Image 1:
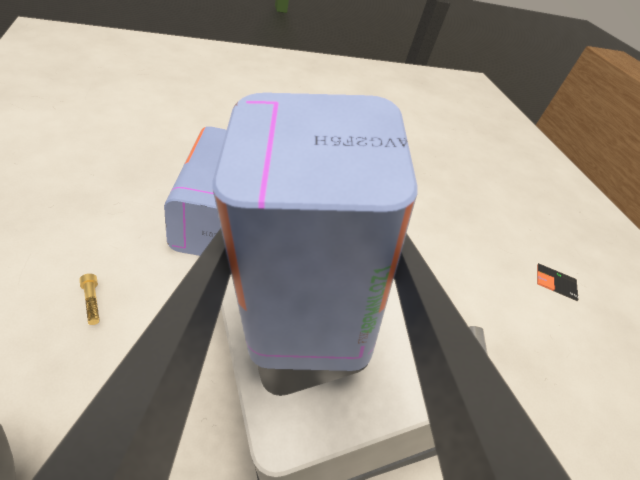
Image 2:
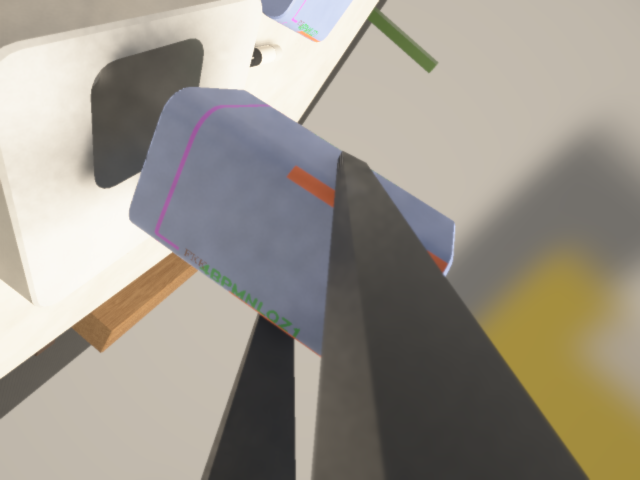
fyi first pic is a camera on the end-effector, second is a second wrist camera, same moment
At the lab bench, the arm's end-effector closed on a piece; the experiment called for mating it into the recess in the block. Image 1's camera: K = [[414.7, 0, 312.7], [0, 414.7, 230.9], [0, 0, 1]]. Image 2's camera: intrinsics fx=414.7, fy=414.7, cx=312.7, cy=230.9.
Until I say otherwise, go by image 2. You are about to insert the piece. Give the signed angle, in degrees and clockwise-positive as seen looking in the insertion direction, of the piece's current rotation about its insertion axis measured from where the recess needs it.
+19°
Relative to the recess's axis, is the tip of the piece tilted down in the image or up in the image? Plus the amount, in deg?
0°
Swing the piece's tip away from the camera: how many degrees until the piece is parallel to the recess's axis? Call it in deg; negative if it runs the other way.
0
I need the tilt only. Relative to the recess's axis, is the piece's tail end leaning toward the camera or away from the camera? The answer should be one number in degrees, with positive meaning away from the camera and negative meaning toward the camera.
0
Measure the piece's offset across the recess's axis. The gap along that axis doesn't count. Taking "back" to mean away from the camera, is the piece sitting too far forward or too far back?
too far forward
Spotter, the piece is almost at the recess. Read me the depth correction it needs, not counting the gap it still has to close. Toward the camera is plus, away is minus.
-1.3 mm
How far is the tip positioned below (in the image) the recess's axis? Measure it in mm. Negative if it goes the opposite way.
+3.2
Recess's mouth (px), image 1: [305, 332]
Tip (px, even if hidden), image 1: [311, 314]
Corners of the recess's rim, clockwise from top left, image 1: [241, 302], [337, 277], [376, 366], [265, 401]
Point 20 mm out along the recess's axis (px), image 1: [305, 309]
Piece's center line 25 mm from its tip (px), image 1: [312, 279]
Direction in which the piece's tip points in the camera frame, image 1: [-0.02, 0.67, 0.74]
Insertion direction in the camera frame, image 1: [-0.02, 0.67, 0.74]
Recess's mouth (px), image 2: [151, 115]
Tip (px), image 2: [191, 152]
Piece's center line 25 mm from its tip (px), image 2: [251, 192]
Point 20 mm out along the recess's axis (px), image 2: [196, 145]
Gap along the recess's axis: 20.8 mm
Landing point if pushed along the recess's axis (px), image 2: [144, 121]
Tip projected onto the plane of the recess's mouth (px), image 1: [310, 338]
